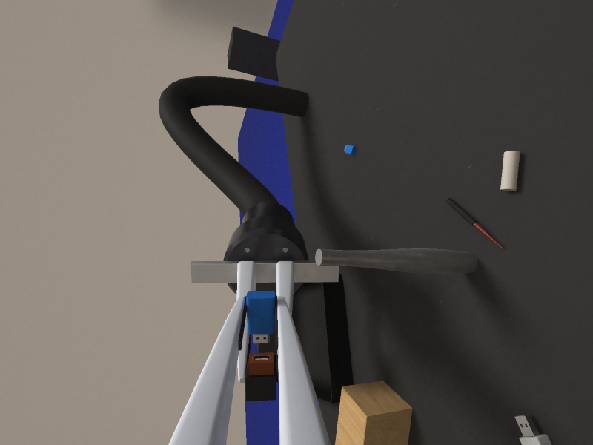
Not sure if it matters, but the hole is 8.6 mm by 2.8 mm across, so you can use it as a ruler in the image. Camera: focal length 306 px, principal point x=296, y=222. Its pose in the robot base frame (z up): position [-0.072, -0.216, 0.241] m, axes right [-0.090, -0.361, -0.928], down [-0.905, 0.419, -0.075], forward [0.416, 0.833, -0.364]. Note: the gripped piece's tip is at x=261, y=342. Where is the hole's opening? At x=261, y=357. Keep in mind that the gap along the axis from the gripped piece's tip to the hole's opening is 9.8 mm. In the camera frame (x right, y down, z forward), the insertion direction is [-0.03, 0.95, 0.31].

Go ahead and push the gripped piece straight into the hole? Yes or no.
Yes. It's lined up and straight, so guide it straight in.
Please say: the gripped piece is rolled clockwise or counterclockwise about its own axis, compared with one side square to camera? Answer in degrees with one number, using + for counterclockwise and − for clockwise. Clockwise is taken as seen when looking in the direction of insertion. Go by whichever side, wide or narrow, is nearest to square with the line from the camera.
-2
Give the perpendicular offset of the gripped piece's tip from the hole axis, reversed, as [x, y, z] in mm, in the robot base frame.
[0.0, 0.0, 0.0]
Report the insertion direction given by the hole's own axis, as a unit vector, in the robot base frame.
[-0.73, 0.67, -0.16]
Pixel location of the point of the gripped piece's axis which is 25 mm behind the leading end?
x=261, y=299
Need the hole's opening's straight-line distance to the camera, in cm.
17.6 cm
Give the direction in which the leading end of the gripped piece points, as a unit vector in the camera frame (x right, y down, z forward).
[-0.03, 0.95, 0.31]
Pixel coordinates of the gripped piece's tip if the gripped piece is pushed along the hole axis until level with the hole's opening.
x=261, y=357
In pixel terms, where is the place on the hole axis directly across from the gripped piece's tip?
x=261, y=342
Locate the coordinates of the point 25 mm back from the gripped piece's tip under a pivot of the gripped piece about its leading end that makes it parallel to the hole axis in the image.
x=261, y=299
